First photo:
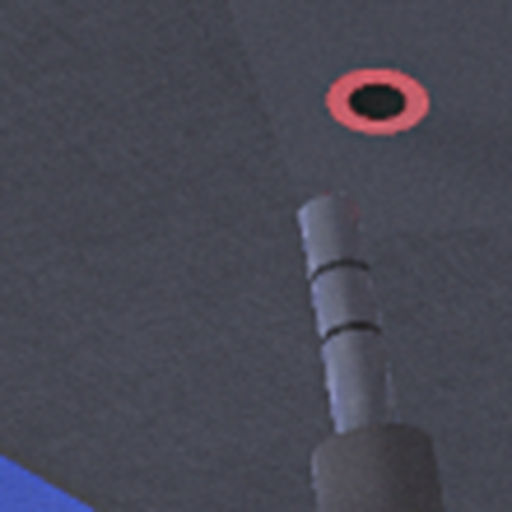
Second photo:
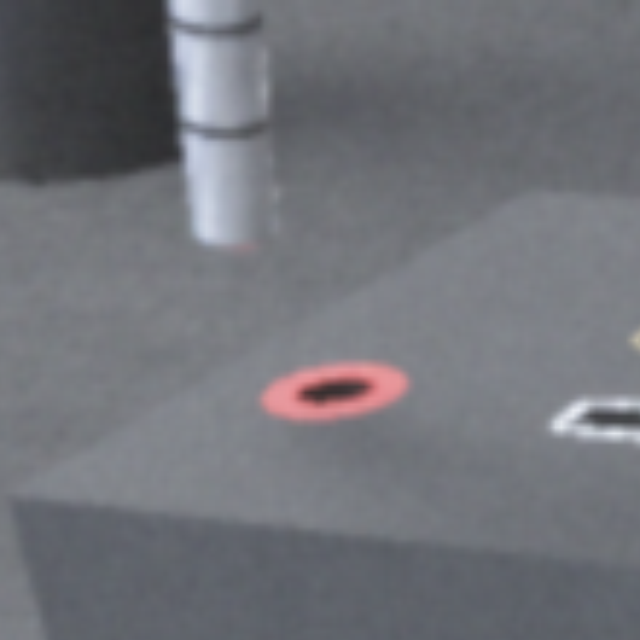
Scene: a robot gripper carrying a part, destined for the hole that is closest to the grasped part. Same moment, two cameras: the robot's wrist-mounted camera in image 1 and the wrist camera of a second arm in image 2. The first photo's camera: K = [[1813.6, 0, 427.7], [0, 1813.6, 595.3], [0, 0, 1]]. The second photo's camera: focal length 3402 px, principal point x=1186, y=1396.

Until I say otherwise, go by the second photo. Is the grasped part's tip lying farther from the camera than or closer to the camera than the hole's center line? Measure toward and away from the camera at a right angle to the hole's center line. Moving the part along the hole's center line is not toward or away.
farther
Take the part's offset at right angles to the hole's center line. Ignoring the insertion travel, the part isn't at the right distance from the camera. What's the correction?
Bring it closer to the camera.
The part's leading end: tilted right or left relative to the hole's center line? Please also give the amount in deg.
6.8° left
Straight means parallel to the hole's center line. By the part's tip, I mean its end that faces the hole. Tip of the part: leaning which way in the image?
Left
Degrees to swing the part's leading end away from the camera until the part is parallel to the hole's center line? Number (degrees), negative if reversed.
-7.6
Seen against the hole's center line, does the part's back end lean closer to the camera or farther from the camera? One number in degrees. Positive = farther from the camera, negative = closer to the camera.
-7.6
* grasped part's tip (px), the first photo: x=328, y=204
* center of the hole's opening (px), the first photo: x=377, y=101
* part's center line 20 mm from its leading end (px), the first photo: x=357, y=367
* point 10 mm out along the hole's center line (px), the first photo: x=376, y=179
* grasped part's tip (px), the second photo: x=236, y=239
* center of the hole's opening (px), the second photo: x=335, y=391
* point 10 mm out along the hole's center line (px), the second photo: x=308, y=264
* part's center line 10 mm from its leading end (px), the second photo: x=224, y=110
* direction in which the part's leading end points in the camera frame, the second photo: [-0.09, 0.74, 0.66]
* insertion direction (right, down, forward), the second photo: [0.06, 0.81, 0.59]
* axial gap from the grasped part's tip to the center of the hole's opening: 12 mm
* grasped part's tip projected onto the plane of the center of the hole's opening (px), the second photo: x=270, y=391
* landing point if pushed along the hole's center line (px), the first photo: x=331, y=112
